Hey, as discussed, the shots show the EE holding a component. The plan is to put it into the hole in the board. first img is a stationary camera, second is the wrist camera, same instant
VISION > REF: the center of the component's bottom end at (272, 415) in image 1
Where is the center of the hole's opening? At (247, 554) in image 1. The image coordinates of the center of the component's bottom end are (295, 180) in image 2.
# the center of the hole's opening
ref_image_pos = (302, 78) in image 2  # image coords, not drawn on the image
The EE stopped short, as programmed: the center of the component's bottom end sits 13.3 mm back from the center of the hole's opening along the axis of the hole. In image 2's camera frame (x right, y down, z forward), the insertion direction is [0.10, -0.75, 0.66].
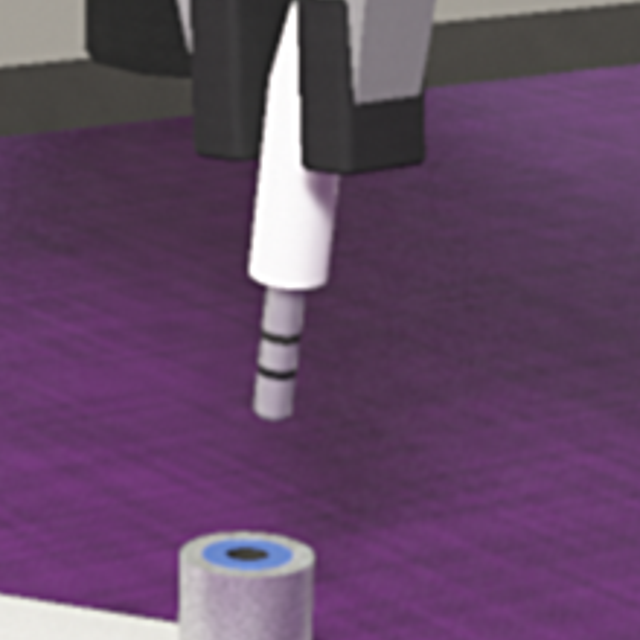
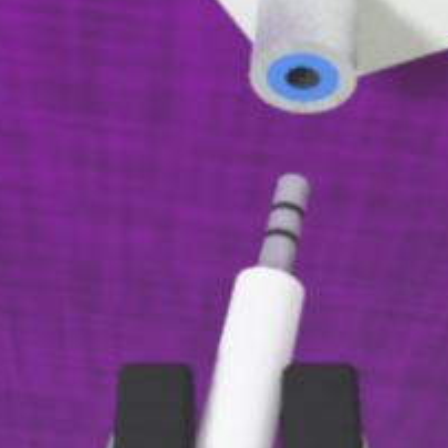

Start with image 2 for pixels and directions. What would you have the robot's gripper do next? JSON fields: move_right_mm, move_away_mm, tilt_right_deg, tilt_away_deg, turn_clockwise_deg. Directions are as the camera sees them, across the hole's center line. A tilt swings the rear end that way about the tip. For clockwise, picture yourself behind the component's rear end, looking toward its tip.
{"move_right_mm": 0.0, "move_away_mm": -2.5, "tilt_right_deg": 7, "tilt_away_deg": 0, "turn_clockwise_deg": 0}
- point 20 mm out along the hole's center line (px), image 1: (252, 349)
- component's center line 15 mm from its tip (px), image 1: (289, 264)
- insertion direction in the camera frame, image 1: [0.00, 0.96, 0.29]
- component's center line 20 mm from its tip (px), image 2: (258, 338)
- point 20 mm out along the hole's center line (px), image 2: (292, 217)
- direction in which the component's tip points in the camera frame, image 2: [0.22, -0.73, 0.65]
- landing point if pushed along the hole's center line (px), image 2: (301, 91)
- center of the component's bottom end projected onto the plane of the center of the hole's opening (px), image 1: (268, 549)

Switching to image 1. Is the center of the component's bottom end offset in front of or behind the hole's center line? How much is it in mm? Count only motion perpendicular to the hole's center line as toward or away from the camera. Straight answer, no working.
1.5 mm behind

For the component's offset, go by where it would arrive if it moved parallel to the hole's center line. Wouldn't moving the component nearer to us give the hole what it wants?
Yes

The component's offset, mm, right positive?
2.0 mm
